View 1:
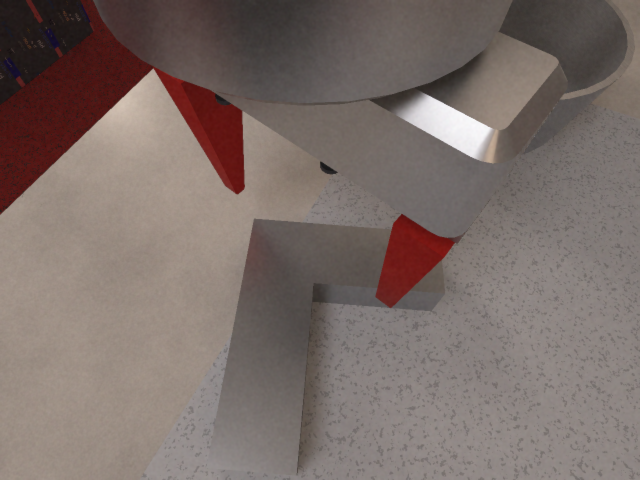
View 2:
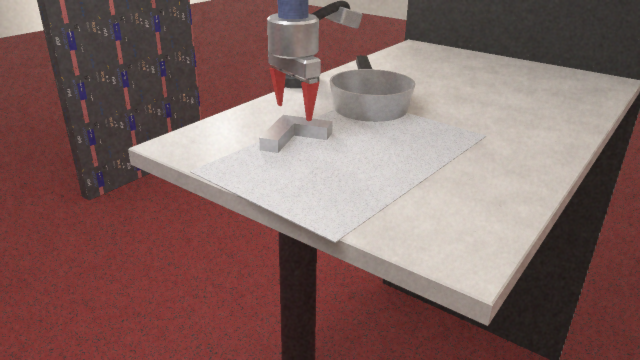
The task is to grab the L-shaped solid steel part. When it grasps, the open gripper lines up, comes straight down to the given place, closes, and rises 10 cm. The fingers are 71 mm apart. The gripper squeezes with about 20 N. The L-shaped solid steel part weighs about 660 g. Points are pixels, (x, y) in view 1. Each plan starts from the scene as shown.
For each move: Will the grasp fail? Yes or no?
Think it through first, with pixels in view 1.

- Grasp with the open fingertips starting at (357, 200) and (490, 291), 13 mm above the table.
Way in: clear.
The fingers overlap it by 7 mm from their tips.
They meet a corner or a slope.
That's too steep for friction to hold.
Answer: Yes

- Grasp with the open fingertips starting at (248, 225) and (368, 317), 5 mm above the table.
Way in: clear.
The fingers overlap it by 15 mm from their tips.
Width at the pads: 57 mm
Once gripped, the pads press on it about 20° from head-on.
Weight: about 660 g
Center of mass: (312, 308), 24 mm horizontally from the middle of where it's gripped
The pads can hold that.
Answer: No

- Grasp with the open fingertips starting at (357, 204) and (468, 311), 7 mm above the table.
Way in: clear.
The fingers overlap it by 13 mm from their tips.
They meet a corner or a slope.
That's too steep for friction to hold.
Answer: Yes

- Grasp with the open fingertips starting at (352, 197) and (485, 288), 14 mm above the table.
Way in: clear.
The fingers overlap it by 6 mm from their tips.
They meet a corner or a slope.
That's too steep for friction to hold.
Answer: Yes

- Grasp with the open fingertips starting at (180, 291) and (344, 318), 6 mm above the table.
Way in: clear.
The fingers overlap it by 14 mm from their tips.
Width at the pads: 28 mm
Once gripped, the pads press on it head-on.
Weight: about 660 g
Center of mass: (312, 308), 16 mm horizontally from the middle of where it's gripped
The pads can hold that.
Answer: No

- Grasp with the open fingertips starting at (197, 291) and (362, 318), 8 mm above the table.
Way in: clear.
The fingers overlap it by 12 mm from their tips.
Width at the pads: 28 mm
Once gripped, the pads press on it about 5° from head-on.
Weight: about 660 g
Center of mass: (312, 308), 15 mm horizontally from the middle of where it's gripped
The pads can hold that.
Answer: No
